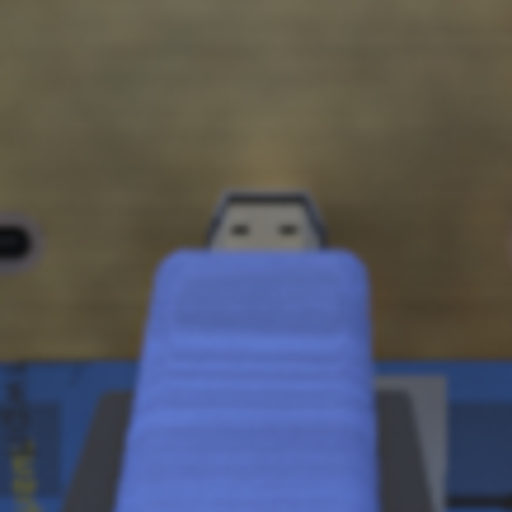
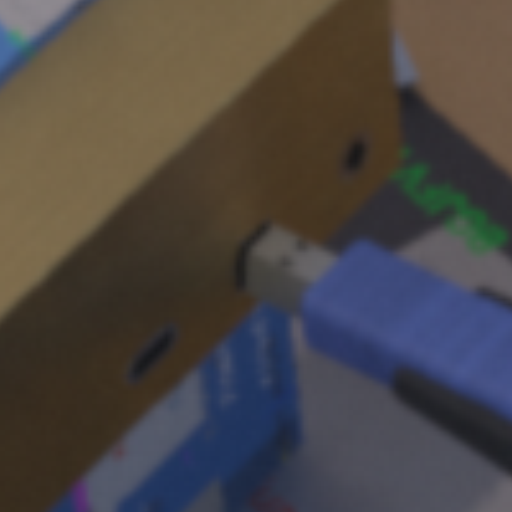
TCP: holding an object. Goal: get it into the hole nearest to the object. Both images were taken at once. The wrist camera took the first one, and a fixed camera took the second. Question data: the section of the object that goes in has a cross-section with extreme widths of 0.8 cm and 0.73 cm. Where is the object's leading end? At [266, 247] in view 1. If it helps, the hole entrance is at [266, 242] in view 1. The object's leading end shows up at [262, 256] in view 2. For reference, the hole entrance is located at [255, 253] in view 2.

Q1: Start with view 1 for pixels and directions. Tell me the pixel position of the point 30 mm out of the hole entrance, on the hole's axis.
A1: [255, 422]
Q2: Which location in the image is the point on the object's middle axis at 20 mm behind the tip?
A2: [259, 362]
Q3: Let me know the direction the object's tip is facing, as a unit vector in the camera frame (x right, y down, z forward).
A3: [-0.02, -0.24, 0.97]
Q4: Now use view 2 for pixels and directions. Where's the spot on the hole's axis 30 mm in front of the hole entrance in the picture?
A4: [434, 342]
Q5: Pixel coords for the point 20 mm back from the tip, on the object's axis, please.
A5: [381, 315]
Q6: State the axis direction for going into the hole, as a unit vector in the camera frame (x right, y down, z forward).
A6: [-0.77, -0.44, 0.47]
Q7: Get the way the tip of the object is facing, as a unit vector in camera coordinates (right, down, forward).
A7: [-0.77, -0.44, 0.47]
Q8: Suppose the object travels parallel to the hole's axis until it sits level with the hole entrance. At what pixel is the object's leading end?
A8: [255, 253]
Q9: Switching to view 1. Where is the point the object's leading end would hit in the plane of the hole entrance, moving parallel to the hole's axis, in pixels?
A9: [266, 241]
